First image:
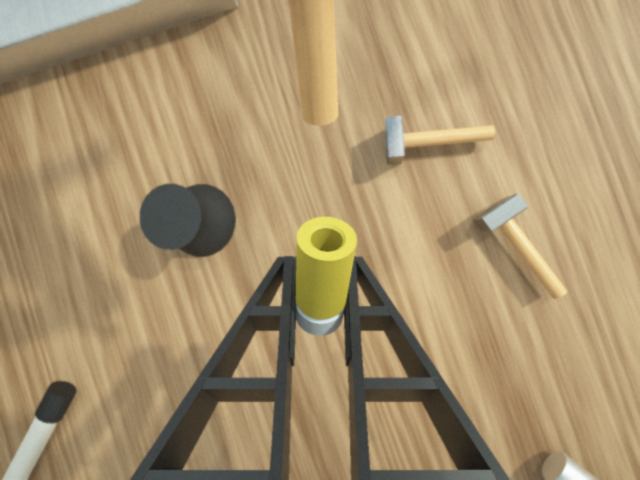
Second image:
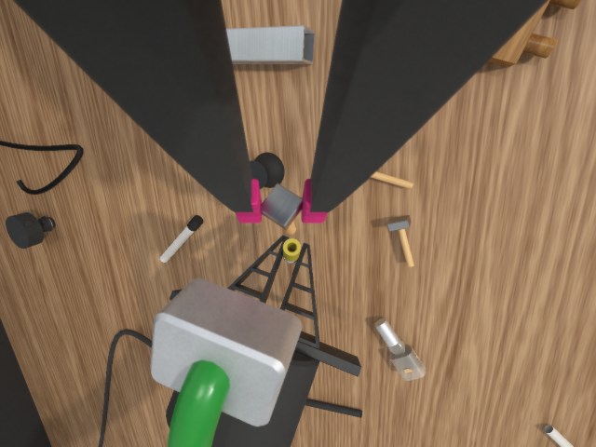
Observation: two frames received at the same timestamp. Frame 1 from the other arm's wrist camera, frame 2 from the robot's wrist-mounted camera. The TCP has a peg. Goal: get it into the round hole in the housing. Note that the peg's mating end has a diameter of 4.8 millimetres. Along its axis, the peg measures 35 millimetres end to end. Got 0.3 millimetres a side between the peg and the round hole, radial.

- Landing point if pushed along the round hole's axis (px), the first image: [313, 222]
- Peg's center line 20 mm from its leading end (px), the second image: [285, 216]
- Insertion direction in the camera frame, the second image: [-0.02, 0.30, 0.95]
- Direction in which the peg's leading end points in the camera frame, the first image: [0.07, 0.64, 0.76]
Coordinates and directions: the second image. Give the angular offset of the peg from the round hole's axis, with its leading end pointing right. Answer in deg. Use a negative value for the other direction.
7.9
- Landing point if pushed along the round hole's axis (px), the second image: [290, 240]
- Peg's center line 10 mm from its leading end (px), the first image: [313, 35]
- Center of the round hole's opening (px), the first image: [326, 237]
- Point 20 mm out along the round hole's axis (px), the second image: [292, 237]
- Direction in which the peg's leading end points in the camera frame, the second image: [0.12, 0.29, 0.95]
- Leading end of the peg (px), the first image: [320, 115]
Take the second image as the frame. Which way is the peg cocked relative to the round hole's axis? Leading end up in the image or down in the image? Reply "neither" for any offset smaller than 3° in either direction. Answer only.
neither
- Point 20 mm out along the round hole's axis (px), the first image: [337, 127]
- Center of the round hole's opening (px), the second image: [291, 247]
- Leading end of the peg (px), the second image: [291, 229]
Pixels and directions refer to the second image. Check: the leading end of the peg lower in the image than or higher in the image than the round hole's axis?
Higher
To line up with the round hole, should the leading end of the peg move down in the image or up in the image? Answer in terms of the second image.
Down
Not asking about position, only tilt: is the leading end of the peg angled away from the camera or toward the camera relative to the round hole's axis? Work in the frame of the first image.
Away
